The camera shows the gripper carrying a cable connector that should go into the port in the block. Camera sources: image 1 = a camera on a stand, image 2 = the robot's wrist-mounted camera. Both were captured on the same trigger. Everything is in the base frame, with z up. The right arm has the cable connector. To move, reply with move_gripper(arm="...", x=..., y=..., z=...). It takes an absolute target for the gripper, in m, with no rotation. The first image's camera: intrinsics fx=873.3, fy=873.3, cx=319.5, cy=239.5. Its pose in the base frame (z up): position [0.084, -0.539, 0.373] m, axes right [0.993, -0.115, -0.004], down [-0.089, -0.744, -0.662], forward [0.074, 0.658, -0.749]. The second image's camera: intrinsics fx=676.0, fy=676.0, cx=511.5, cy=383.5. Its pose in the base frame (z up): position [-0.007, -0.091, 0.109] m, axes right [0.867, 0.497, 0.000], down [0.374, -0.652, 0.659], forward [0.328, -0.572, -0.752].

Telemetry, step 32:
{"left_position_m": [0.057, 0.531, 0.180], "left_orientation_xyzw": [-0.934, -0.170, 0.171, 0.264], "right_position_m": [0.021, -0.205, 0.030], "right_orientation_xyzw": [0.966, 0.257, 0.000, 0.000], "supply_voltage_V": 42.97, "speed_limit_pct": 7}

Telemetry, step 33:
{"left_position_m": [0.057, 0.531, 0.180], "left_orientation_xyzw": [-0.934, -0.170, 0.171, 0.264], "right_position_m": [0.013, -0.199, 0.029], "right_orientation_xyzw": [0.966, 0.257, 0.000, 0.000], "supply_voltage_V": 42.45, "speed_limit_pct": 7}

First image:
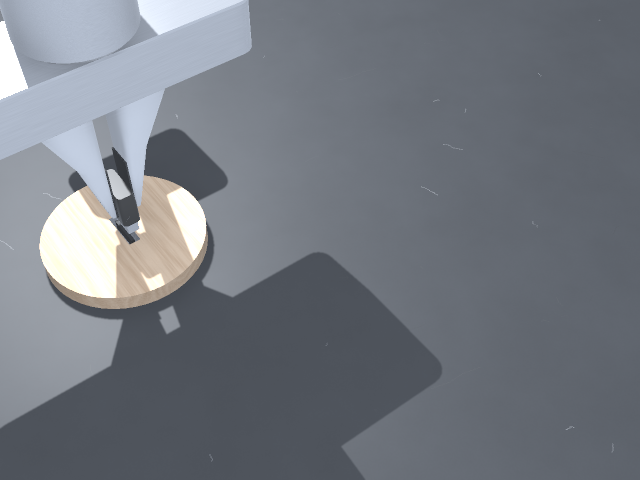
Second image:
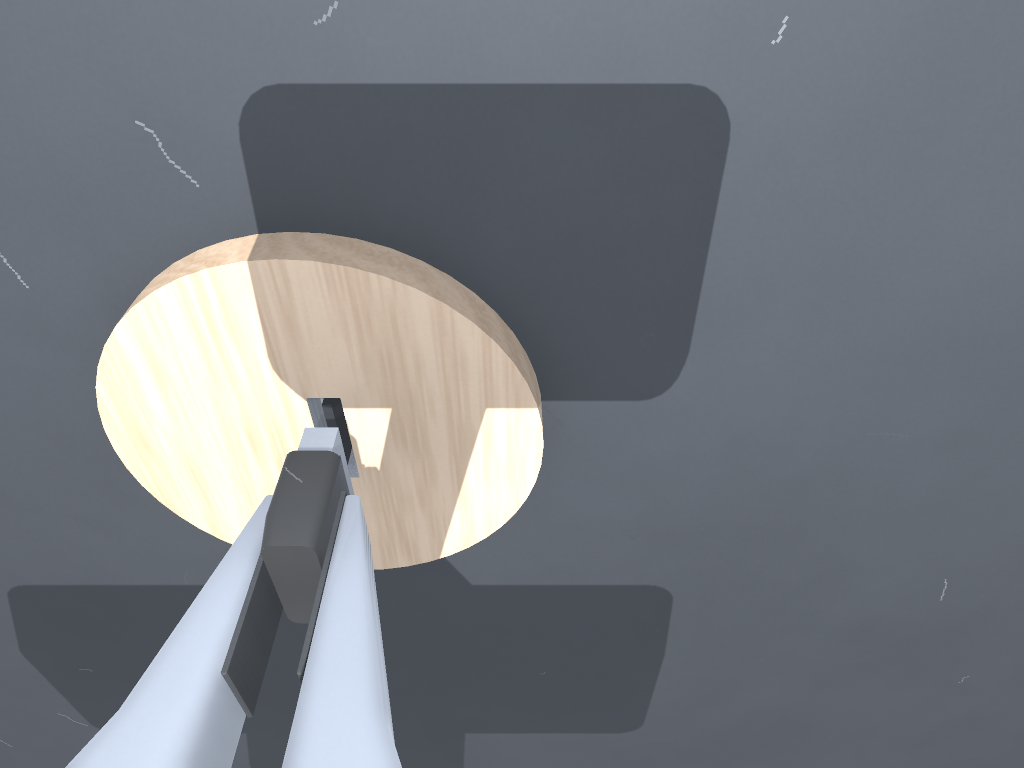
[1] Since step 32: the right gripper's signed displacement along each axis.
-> [-0.008, 0.006, -0.001]
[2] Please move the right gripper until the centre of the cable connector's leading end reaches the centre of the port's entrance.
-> move_gripper(arm="right", x=0.012, y=-0.199, z=0.021)
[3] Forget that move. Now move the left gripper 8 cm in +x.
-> move_gripper(arm="left", x=0.137, y=0.531, z=0.180)
